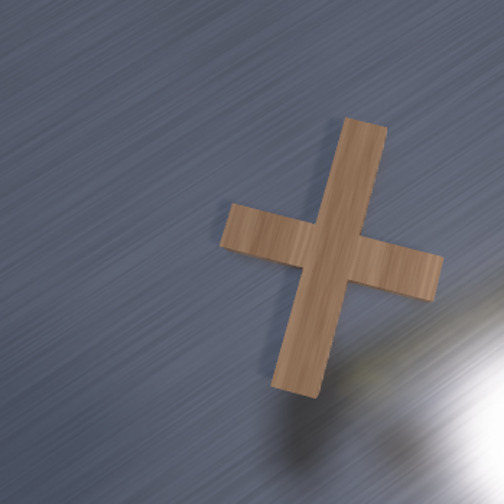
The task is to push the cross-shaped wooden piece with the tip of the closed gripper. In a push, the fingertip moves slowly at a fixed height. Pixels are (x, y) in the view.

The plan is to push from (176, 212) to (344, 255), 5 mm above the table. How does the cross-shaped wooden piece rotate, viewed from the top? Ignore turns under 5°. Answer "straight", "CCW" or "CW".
straight
